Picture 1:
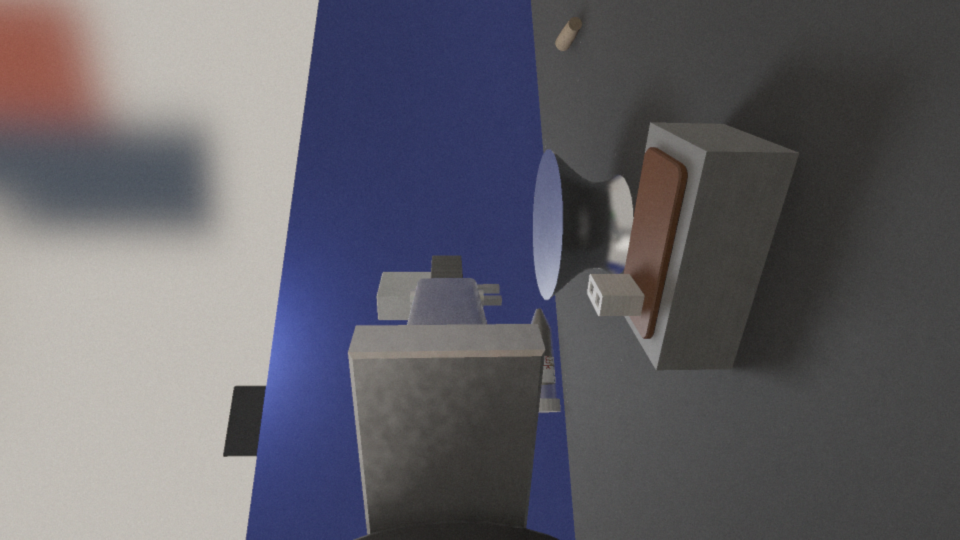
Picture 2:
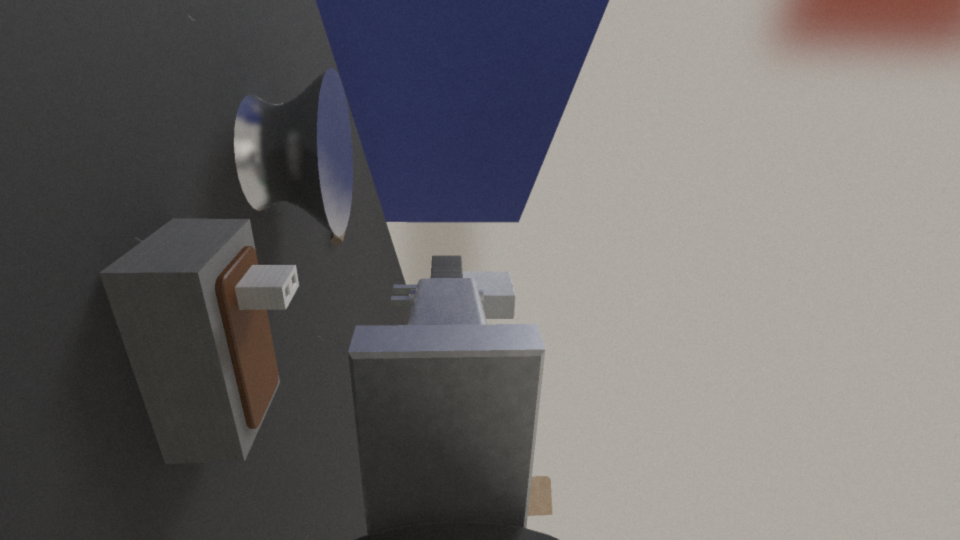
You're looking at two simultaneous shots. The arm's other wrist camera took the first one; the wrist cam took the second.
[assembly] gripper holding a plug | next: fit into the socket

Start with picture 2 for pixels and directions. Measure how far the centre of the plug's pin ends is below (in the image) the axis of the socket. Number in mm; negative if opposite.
3.2
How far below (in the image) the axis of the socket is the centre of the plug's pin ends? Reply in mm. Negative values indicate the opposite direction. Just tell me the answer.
3.2
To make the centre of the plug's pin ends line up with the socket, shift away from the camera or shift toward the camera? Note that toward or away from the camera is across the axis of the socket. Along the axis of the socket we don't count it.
Away
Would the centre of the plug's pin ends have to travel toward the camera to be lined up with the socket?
No
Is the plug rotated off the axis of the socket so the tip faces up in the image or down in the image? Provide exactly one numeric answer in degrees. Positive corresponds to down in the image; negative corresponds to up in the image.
0
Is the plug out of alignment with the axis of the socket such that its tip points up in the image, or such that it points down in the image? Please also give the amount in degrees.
0 degrees
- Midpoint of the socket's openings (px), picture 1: (594, 294)
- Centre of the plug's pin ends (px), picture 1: (500, 294)
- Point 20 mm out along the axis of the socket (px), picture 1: (539, 294)
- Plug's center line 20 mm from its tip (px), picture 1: (442, 294)
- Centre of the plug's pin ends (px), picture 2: (392, 295)
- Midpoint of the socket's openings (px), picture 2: (290, 286)
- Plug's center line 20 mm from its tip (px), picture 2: (451, 294)
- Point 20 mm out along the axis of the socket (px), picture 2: (350, 285)
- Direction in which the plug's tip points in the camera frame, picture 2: [-1.00, 0.00, -0.07]
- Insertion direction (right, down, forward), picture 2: [-1.00, 0.00, -0.08]
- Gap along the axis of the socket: 34.4 mm
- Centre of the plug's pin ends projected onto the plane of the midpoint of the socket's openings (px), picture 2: (289, 296)
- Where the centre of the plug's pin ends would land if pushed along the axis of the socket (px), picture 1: (597, 294)
